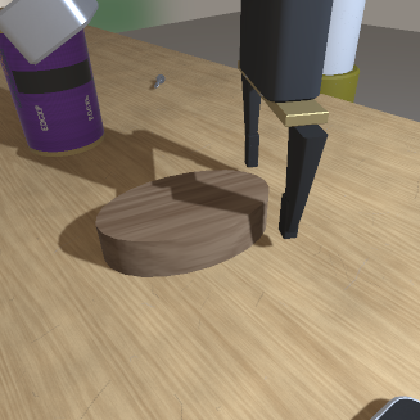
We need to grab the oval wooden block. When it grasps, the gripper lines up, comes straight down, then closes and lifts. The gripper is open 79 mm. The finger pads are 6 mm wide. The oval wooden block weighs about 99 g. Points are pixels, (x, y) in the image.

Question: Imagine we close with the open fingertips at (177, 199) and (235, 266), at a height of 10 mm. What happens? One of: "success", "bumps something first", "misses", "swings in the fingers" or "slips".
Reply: bumps something first
